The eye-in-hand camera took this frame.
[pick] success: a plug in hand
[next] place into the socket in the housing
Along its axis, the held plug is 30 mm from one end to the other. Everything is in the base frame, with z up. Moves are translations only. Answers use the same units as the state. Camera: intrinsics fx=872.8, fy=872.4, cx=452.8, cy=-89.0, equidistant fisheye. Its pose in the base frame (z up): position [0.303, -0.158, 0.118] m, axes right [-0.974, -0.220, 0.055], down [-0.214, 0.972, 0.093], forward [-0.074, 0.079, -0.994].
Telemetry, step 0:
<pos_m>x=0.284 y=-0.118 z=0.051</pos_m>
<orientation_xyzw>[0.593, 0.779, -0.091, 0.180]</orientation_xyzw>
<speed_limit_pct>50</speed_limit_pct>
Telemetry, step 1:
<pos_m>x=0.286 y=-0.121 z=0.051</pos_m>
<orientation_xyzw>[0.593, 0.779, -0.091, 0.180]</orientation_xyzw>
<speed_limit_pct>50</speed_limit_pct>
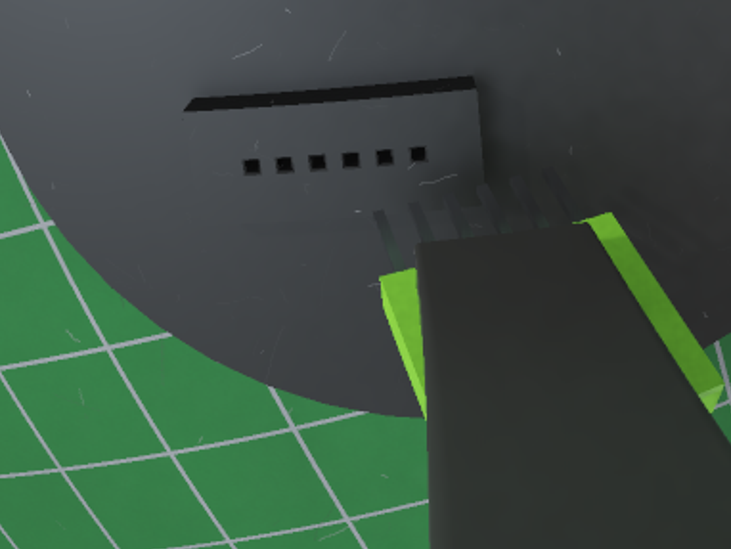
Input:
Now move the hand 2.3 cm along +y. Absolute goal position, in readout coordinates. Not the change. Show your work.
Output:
Now at x=0.286 y=-0.121 z=0.051
Move by x=0.000 y=0.023 z=0.000
x: 0.286 + 0.000 = 0.286
y: -0.121 + 0.023 = -0.098
z: 0.051 + 0.000 = 0.051
Answer: x=0.286 y=-0.098 z=0.051

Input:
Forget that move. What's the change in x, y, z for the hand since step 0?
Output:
x=0.002 y=-0.003 z=0.000

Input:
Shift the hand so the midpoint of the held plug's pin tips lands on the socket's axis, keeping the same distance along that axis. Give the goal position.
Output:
x=0.299 y=-0.119 z=0.051
